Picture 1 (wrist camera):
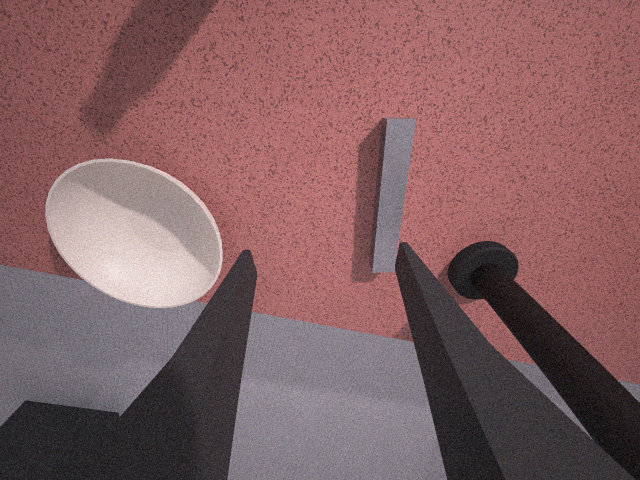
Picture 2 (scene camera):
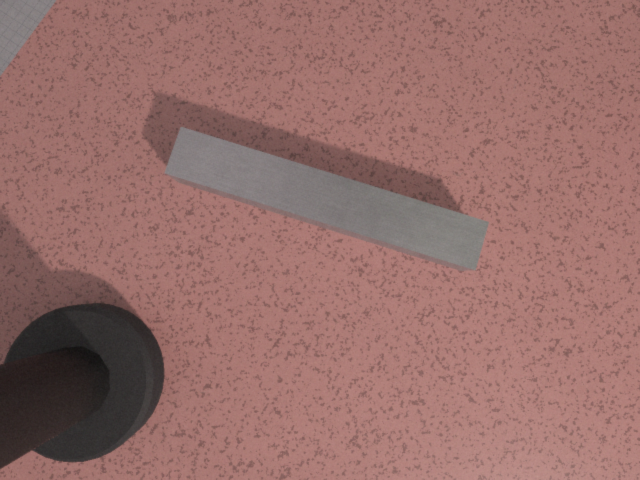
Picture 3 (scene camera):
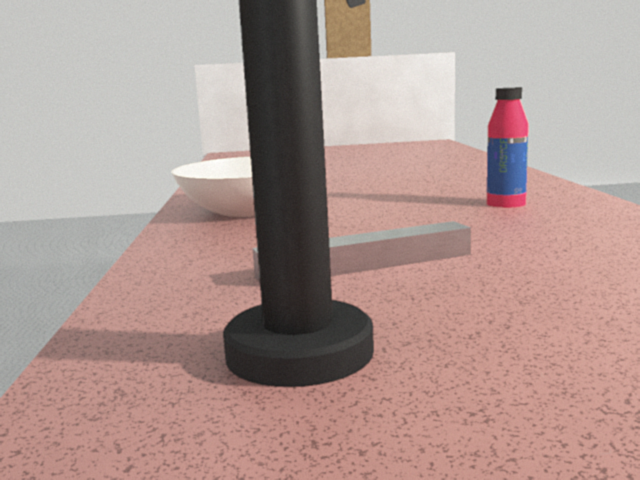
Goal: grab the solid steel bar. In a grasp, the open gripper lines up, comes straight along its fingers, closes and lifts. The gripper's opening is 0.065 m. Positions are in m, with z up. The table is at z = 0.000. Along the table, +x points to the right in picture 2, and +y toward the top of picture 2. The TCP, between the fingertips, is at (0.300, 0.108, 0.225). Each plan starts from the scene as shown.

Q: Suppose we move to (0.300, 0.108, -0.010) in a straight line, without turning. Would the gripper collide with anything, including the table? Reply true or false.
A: true

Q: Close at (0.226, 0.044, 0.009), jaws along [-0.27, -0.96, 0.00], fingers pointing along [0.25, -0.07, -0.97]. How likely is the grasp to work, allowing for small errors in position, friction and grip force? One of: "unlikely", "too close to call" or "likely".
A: likely

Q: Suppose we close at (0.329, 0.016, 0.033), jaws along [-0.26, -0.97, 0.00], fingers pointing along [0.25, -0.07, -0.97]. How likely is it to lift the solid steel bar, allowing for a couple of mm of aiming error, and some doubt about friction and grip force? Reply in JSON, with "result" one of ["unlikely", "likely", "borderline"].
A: {"result": "unlikely"}
